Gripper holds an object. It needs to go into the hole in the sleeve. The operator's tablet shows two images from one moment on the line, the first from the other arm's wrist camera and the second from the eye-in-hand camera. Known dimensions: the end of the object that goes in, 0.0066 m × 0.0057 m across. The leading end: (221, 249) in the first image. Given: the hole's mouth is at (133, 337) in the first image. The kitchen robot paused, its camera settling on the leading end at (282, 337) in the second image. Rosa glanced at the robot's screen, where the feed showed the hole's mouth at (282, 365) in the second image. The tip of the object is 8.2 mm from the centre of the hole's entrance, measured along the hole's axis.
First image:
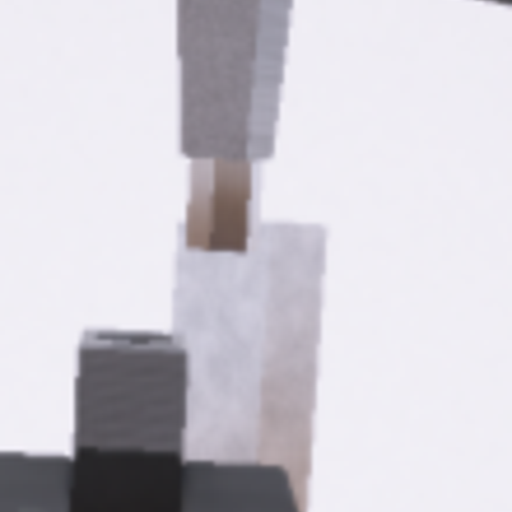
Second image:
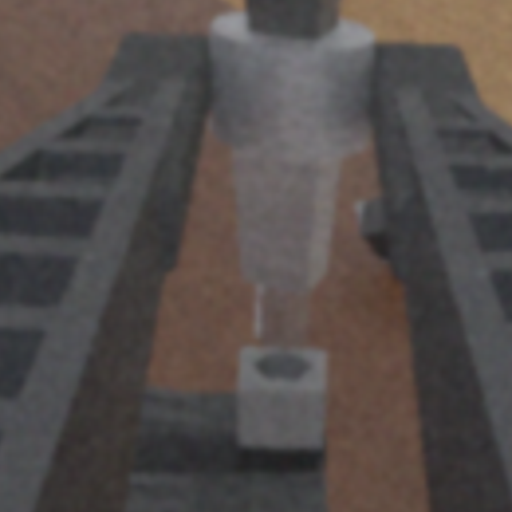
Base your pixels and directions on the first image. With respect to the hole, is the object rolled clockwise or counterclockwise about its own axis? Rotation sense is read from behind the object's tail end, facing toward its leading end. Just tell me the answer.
Clockwise
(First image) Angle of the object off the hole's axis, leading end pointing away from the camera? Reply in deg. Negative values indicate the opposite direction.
0
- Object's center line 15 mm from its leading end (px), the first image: (231, 78)
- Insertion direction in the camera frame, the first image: [-0.06, 0.97, 0.22]
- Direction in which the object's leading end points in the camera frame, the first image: [-0.06, 0.97, 0.22]
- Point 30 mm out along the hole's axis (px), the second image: (289, 142)
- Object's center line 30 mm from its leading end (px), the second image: (290, 95)
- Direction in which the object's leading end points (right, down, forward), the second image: [-0.05, 0.95, 0.31]
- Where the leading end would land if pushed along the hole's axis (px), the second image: (280, 396)
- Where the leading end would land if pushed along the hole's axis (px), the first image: (216, 342)
